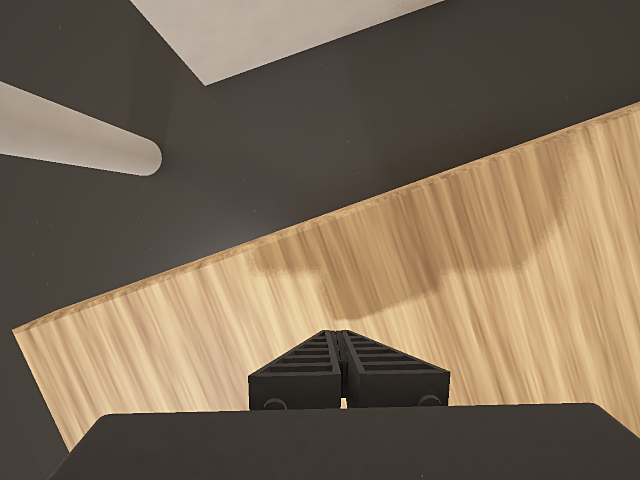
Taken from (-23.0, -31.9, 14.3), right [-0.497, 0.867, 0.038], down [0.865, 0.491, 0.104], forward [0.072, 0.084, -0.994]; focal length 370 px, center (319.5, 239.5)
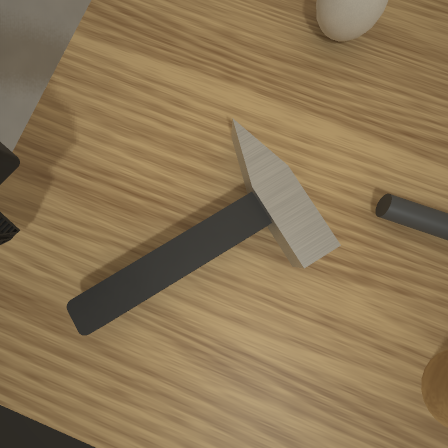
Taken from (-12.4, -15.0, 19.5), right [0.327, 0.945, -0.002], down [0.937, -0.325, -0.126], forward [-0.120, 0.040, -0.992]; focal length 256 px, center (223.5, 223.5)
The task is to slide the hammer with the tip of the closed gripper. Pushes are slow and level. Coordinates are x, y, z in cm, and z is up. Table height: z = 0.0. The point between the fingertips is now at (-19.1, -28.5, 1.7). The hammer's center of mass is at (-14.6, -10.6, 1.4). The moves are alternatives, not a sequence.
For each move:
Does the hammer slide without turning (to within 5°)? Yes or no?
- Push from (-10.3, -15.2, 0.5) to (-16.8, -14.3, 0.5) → No
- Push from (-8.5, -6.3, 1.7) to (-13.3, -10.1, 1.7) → Yes
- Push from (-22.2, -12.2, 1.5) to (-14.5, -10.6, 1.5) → No
